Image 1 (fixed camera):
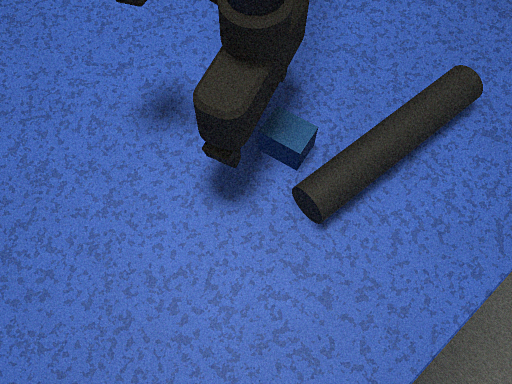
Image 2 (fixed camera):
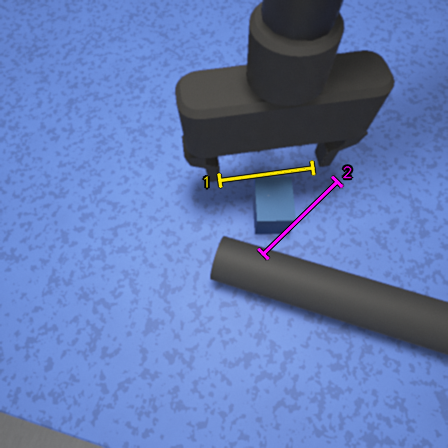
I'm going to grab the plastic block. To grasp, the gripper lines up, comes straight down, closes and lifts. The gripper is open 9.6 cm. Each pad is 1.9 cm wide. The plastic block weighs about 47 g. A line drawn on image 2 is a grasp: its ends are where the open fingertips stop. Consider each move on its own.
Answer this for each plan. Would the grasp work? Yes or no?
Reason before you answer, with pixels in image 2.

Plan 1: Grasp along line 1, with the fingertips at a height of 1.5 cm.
Open fingertips: (219, 180) and (312, 167)
Way in: clear.
Between the pads: nothing. They close 0.3 cm to the side of it.
Answer: No

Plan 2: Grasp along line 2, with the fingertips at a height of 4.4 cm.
Open fingertips: (263, 253) and (337, 181)
Way in: clear.
Between the pads: nothing. They close 1.1 cm short of it.
Answer: No
